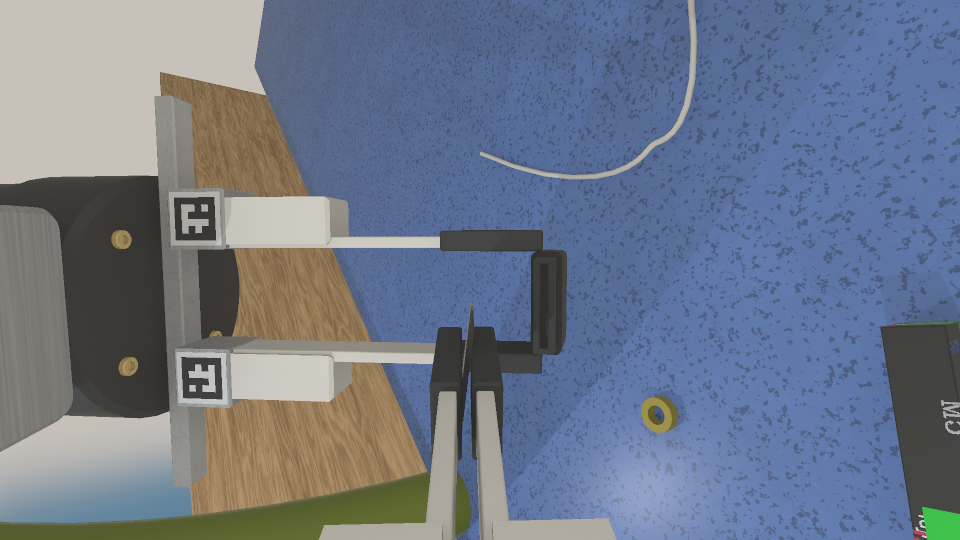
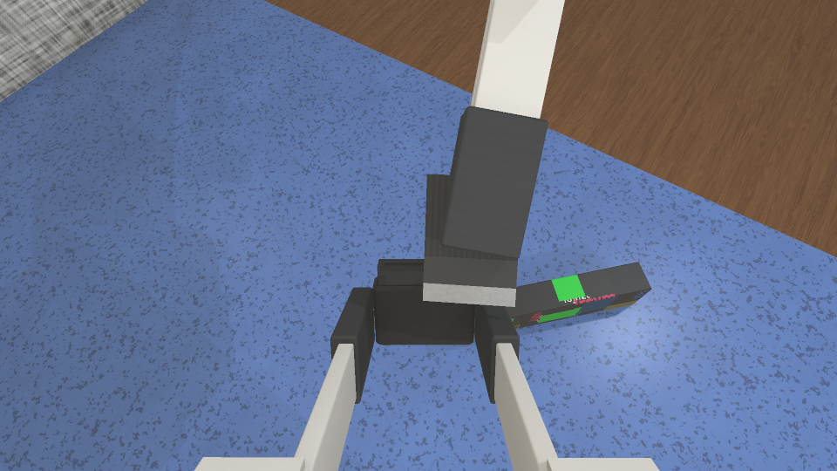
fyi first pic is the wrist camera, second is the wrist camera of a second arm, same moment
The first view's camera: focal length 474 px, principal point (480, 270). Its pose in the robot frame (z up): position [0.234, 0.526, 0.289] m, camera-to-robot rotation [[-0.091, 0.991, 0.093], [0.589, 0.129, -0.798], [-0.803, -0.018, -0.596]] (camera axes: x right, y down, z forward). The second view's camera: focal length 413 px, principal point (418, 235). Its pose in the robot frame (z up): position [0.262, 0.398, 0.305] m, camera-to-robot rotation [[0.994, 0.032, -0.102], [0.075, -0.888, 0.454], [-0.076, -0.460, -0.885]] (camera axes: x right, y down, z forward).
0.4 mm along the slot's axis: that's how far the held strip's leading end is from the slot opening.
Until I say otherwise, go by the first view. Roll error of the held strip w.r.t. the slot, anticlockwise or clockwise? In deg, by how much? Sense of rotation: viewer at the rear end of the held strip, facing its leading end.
Clockwise, 7 degrees
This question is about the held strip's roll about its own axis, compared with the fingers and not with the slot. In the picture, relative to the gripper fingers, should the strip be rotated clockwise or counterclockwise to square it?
It should be rotated counterclockwise.
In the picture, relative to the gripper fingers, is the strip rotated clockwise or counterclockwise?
It's rotated clockwise.
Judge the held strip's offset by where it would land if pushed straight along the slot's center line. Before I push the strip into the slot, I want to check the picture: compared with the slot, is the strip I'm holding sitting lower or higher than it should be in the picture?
lower
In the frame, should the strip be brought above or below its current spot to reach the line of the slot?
Above
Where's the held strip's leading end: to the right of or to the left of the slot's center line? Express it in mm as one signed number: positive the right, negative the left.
-19.9
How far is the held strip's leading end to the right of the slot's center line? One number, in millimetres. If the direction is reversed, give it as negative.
-19.9
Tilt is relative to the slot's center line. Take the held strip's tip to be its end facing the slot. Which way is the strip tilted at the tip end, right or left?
Left
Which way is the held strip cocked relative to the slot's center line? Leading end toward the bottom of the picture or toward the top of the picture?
Up
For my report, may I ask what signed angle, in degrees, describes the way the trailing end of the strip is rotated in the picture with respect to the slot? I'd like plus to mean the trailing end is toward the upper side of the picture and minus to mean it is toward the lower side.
-2°
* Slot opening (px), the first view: (543, 306)
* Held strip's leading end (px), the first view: (467, 340)
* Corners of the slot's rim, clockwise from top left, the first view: (540, 264), (547, 264), (547, 348), (539, 347)
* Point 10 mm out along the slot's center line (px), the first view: (538, 312)
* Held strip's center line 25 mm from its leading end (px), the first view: (467, 370)
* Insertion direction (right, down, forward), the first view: [0.25, -0.07, 0.97]
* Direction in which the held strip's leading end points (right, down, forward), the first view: [-0.03, -0.11, 0.99]
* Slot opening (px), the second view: (424, 263)
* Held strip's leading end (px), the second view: (468, 303)
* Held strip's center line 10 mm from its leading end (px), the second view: (470, 258)
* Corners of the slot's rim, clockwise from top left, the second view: (384, 261), (464, 261), (464, 264), (383, 265)
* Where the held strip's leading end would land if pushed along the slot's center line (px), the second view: (468, 304)
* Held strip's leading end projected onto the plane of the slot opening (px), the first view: (467, 340)
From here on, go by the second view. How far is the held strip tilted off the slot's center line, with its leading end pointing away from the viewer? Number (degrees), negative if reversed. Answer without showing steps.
-16
